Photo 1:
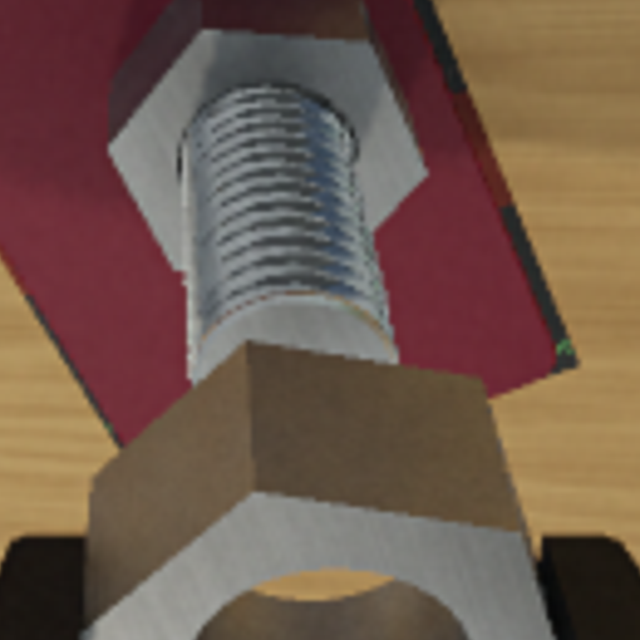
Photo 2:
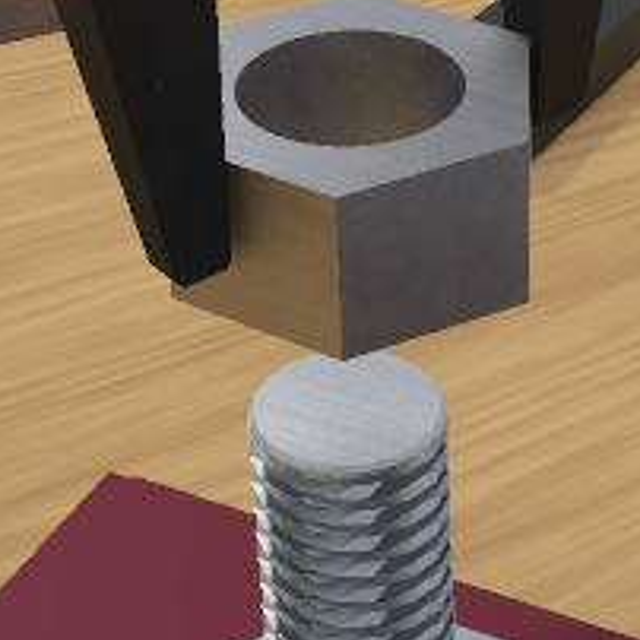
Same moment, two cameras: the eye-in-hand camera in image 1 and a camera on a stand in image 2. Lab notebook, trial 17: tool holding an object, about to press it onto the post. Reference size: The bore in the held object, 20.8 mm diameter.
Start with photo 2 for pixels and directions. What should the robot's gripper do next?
Move the object 1.7 mm left and 2.3 mm away from the camera. Then push it straight on.
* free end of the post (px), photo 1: [295, 381]
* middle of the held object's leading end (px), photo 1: [314, 509]
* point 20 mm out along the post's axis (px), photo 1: [313, 532]
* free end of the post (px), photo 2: [346, 405]
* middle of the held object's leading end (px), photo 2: [355, 245]
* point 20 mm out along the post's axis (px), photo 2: [336, 234]
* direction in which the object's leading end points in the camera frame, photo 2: [0.04, 0.88, 0.47]
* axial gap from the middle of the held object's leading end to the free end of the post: 20.2 mm
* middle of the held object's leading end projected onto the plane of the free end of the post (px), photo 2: [365, 419]
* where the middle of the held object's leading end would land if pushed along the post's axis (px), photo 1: [295, 357]
